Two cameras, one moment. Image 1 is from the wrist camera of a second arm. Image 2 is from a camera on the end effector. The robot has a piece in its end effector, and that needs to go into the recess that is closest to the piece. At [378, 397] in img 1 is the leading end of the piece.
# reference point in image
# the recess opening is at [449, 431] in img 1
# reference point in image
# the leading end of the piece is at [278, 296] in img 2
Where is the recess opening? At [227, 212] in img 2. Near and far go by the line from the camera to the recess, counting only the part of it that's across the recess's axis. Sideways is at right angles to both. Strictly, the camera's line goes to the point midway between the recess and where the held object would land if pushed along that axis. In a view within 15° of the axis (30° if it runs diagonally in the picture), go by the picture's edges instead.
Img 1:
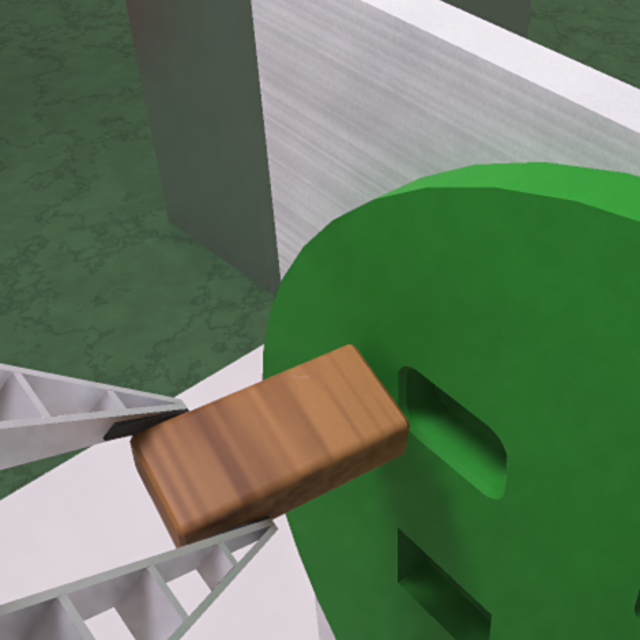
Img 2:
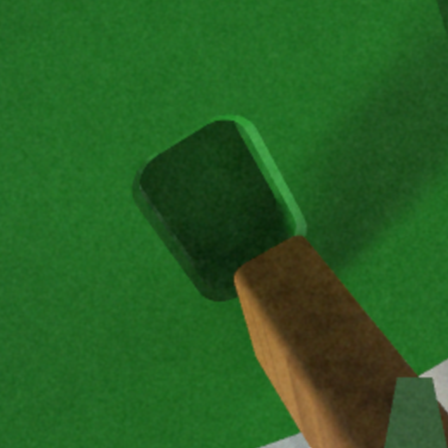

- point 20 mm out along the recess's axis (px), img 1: [378, 480]
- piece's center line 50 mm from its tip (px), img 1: [162, 496]
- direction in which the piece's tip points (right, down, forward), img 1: [0.81, -0.34, 0.47]
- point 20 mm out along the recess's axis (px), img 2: [275, 279]
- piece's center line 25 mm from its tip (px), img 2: [356, 409]
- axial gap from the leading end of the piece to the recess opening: 5.0 mm
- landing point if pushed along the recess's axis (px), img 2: [267, 280]
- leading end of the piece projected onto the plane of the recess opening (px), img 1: [395, 386]

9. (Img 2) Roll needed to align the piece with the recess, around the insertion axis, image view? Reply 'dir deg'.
ccw 11

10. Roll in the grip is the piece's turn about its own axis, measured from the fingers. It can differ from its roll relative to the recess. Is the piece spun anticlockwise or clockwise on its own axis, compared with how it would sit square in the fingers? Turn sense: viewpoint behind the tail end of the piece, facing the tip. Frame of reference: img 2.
anticlockwise

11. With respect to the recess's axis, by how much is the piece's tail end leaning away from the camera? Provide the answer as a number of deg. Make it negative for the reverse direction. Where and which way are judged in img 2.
9

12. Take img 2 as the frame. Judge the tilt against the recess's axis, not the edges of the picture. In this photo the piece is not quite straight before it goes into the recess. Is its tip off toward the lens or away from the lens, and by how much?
Toward the lens, 9°

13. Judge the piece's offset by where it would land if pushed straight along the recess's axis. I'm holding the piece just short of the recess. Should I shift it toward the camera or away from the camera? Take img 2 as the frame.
I should shift it toward the camera.

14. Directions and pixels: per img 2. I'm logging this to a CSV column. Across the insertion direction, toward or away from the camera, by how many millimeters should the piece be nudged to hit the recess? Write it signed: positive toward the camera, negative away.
17.8
